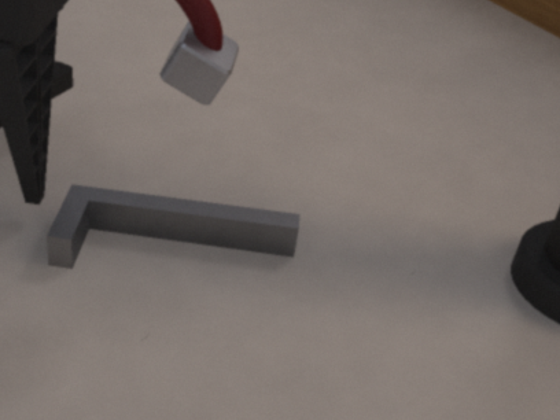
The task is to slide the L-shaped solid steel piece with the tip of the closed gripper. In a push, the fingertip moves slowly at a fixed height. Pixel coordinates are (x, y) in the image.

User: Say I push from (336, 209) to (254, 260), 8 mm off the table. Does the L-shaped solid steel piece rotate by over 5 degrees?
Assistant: Yes
